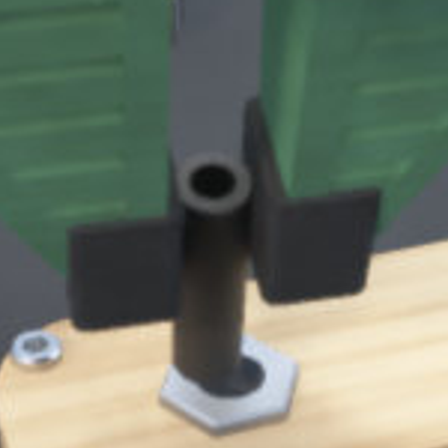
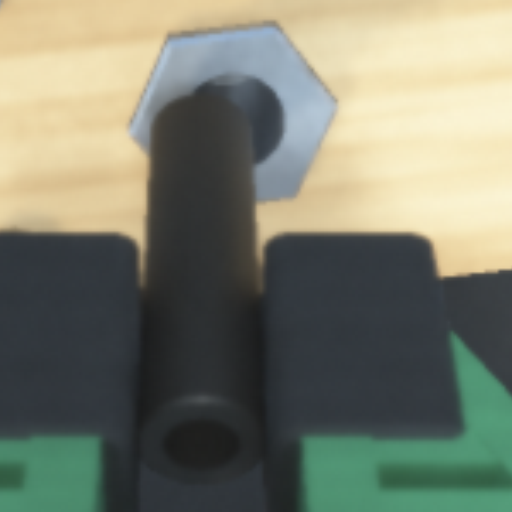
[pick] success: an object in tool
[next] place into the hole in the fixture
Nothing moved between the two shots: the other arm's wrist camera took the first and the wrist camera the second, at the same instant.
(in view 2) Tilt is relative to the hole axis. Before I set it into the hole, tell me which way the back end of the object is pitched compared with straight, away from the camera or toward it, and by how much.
Away from the camera by 17°
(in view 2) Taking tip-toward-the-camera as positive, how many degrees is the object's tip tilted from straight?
17 degrees
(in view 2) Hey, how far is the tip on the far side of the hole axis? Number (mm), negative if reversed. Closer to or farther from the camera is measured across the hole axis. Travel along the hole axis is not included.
-0.3
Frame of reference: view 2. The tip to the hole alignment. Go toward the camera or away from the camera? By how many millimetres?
away, 0.3 mm
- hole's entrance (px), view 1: (229, 375)
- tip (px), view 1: (206, 355)
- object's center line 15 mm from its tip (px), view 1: (209, 263)
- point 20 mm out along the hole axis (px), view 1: (227, 209)
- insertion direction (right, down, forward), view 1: [-0.01, 0.81, 0.58]
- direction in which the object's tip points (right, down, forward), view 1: [-0.06, 0.60, 0.79]
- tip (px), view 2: (201, 134)
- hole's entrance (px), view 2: (233, 122)
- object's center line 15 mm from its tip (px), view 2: (201, 291)
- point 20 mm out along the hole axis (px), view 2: (246, 245)
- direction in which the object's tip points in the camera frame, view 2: [0.00, -0.57, 0.82]
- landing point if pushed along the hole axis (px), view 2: (200, 120)
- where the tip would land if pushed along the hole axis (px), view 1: (207, 377)
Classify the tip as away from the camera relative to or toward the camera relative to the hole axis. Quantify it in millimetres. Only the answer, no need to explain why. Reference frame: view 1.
toward, 0.2 mm
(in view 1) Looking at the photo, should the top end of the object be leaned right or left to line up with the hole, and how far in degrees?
Left, 2°
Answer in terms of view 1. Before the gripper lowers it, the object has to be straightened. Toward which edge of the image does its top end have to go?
Left
